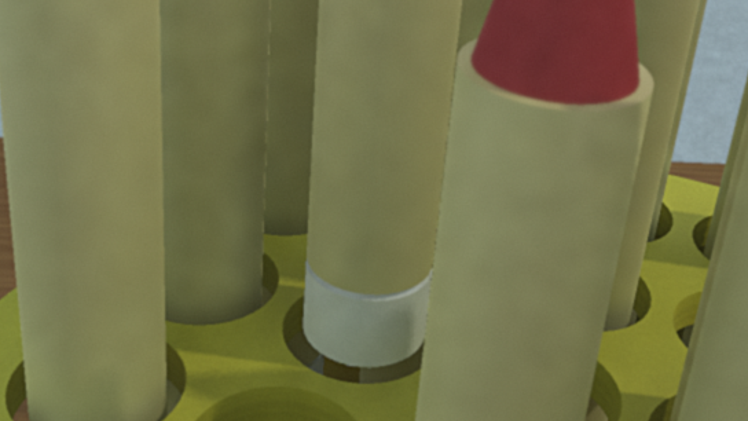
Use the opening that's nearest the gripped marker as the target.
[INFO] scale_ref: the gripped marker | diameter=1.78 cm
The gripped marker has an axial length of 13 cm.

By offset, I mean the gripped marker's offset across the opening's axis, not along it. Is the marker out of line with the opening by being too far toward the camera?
Yes
